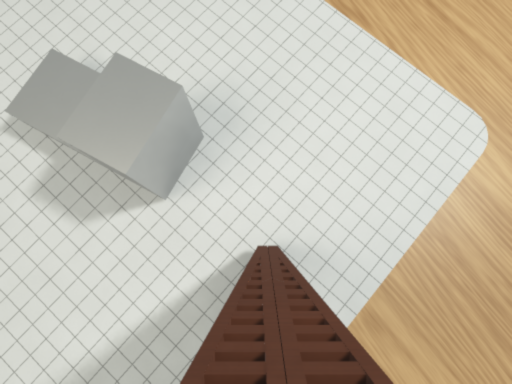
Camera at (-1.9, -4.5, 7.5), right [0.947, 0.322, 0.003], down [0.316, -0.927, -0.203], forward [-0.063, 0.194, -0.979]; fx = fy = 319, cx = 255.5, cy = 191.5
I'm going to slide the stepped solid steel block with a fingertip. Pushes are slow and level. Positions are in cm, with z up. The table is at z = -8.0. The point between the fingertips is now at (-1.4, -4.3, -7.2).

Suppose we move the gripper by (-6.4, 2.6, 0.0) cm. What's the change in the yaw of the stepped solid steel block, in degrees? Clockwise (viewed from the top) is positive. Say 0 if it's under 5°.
0
